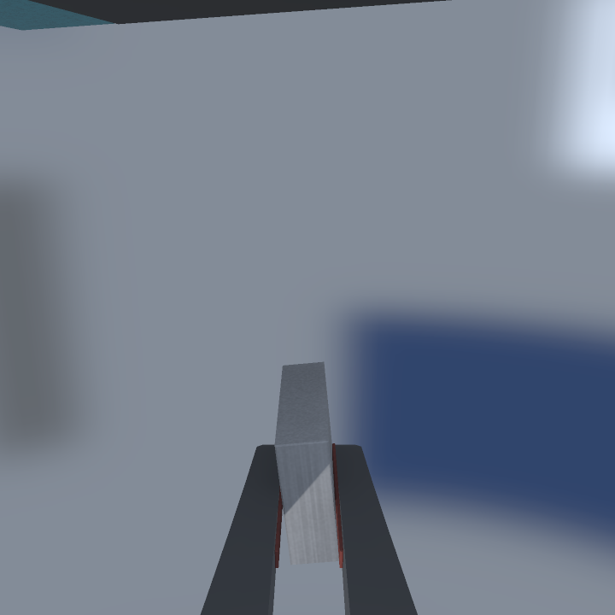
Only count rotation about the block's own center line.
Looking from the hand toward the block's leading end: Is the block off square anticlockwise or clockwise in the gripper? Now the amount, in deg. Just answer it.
anticlockwise, 6°

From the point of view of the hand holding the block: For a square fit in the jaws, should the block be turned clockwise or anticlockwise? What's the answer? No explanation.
clockwise

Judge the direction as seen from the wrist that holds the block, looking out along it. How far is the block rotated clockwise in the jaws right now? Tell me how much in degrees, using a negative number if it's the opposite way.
-6

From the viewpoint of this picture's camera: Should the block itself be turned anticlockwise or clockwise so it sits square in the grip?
clockwise
